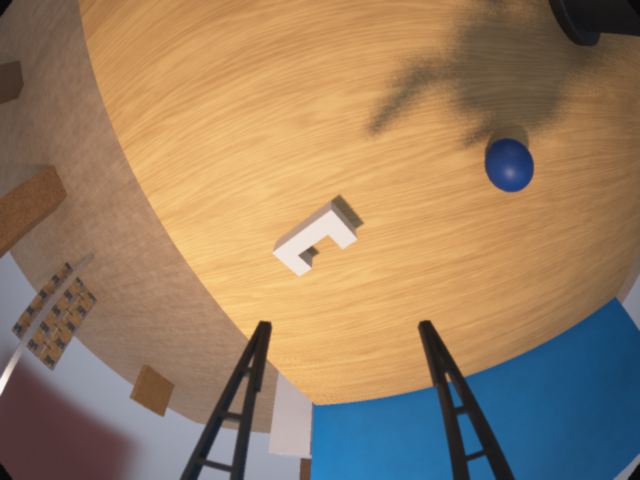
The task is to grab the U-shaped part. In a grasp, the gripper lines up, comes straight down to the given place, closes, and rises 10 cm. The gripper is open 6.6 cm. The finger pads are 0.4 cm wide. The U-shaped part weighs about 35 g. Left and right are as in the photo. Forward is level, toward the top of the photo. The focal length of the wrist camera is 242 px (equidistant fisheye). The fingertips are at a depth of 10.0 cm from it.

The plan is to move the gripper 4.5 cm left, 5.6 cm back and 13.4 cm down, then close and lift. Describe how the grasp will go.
It's held firmly, and lifts cleanly.

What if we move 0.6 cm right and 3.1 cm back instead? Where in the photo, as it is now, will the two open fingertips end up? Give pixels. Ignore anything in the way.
[291, 358] and [412, 355]

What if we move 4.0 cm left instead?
[192, 315] and [330, 326]

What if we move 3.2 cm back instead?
[280, 358] and [401, 357]

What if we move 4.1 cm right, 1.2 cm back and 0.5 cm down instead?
[361, 333] and [475, 323]

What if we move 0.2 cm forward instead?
[272, 321] and [420, 320]

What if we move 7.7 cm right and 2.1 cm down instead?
[427, 291] and [515, 284]

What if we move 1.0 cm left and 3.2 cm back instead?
[263, 356] and [384, 358]

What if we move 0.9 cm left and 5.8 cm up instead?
[222, 451] and [424, 454]
